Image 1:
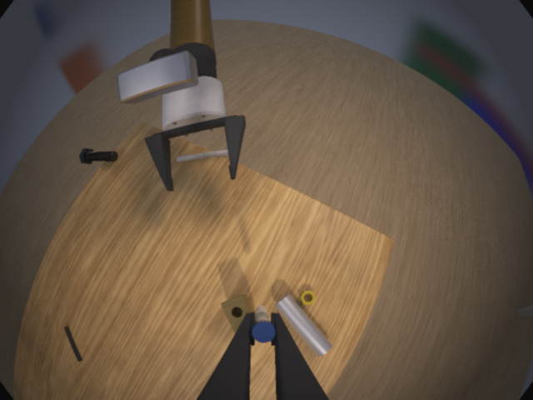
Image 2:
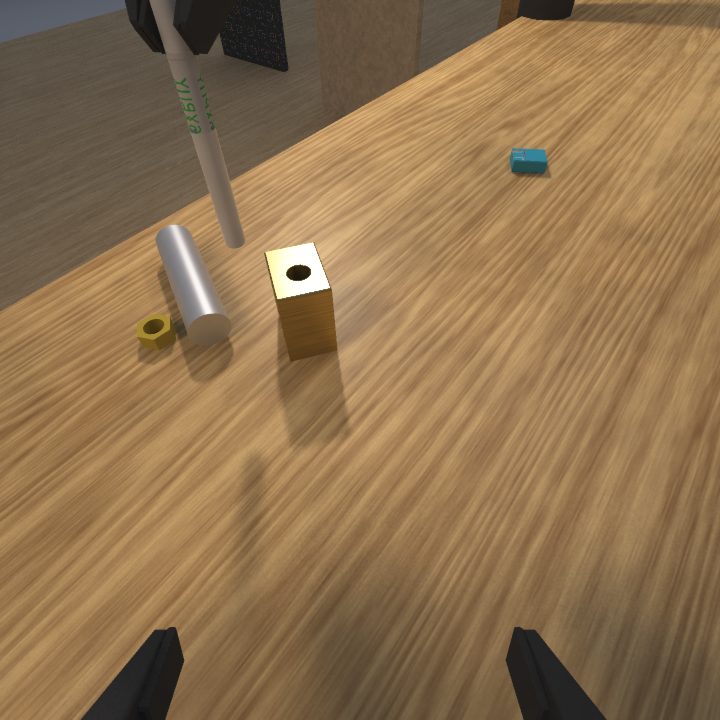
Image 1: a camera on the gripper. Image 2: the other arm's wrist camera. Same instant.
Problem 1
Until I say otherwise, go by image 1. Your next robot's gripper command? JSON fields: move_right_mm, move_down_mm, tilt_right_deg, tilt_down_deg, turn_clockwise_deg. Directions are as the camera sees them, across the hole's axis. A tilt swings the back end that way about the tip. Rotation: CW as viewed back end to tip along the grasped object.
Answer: {"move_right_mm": -23.3, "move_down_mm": 4.5, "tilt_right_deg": -1, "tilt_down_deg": -2, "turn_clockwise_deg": 0}
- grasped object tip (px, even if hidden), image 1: (261, 309)
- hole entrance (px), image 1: (236, 312)
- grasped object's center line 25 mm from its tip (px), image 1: (261, 313)
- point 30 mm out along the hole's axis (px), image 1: (232, 315)
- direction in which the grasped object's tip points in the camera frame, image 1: [-0.04, 0.42, 0.91]
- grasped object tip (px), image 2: (235, 243)
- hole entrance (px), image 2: (298, 272)
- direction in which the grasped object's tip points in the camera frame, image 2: [0.04, 0.66, 0.75]
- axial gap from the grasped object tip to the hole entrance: 17 mm
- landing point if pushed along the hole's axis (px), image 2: (245, 274)
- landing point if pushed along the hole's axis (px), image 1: (261, 308)

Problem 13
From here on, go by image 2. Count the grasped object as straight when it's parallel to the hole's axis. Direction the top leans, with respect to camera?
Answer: Away from the camera.

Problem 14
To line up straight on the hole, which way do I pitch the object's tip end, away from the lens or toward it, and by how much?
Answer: Away from the lens, 3°
